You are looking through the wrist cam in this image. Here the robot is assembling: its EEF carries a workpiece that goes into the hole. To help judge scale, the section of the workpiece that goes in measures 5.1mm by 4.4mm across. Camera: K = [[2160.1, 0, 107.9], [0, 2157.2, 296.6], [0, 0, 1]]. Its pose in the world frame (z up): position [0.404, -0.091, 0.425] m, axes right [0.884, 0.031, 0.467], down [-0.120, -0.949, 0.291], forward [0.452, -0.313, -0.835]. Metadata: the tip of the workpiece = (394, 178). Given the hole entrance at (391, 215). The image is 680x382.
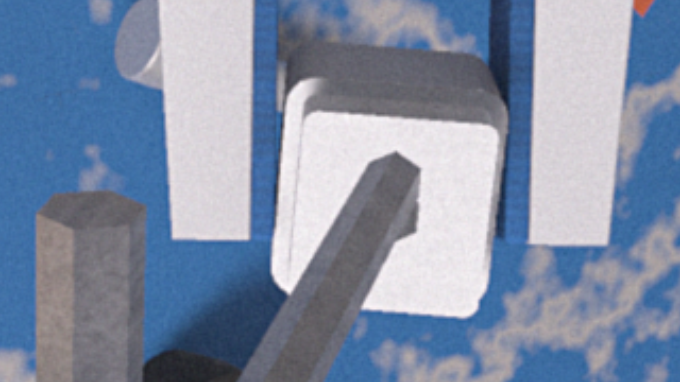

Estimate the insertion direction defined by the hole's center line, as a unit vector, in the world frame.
[0.53, 0.00, -0.85]
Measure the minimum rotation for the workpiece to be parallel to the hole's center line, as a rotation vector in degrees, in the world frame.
[-5, 13, -3]
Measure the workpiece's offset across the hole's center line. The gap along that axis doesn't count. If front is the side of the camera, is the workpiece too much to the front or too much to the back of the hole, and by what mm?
Too much to the front, 6.3 mm.
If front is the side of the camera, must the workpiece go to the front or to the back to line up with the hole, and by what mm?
To the back, 6.3 mm.
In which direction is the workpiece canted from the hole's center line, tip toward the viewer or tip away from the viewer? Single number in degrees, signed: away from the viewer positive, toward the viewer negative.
-3
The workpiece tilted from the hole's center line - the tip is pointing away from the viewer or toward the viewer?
Toward
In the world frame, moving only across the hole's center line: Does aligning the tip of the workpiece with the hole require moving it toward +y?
No
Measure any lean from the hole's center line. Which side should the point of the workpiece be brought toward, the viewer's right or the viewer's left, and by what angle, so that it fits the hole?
The viewer's left, 14°
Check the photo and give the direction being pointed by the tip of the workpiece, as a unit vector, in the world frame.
[0.71, 0.11, -0.70]
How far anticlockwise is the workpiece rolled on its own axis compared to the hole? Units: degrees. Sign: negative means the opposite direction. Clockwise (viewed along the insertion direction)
2
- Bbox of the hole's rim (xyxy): [363, 187, 419, 243]
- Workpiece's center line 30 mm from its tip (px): (314, 322)
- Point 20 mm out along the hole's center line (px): (403, 284)
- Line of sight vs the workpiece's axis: 23°
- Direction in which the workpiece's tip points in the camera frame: [0.31, -0.39, 0.87]
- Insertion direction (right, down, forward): [0.08, -0.31, 0.95]
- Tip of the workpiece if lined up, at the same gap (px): (397, 251)
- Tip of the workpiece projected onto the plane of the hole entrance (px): (388, 145)
